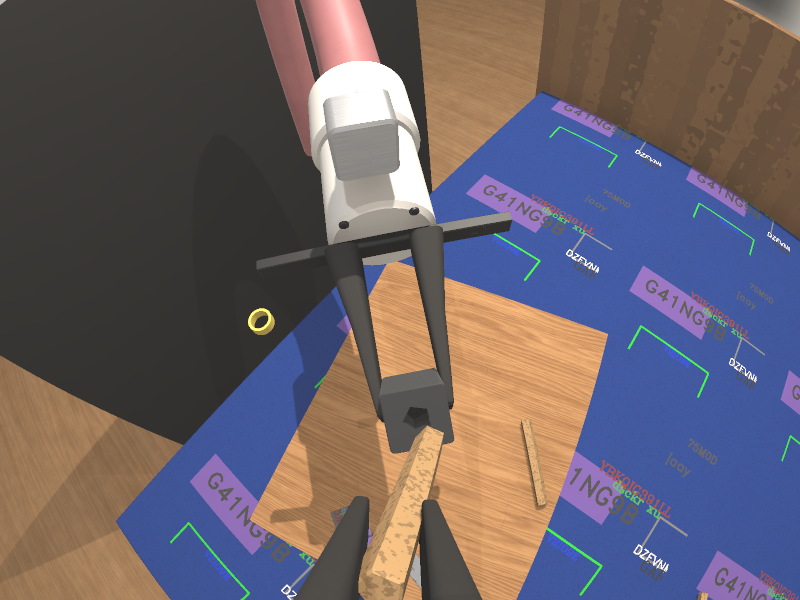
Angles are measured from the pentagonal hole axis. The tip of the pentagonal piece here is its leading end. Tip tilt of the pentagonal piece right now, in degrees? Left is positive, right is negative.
-10.9°
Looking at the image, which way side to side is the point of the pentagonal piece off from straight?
Right
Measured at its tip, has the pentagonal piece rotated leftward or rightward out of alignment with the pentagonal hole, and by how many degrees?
Rightward, 10.9°
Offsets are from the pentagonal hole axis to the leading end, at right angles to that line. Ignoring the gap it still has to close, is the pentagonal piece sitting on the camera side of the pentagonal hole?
No
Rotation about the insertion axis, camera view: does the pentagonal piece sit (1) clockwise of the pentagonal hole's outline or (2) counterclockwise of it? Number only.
1
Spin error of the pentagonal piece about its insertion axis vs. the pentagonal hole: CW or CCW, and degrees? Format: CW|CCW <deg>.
CW 16.1
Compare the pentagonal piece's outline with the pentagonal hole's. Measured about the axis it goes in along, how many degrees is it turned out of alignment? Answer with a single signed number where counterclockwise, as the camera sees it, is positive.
-16.1 degrees
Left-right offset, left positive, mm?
-3.5 mm
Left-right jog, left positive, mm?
3.5 mm
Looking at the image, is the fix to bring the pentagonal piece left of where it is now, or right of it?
The fix is to bring it left.
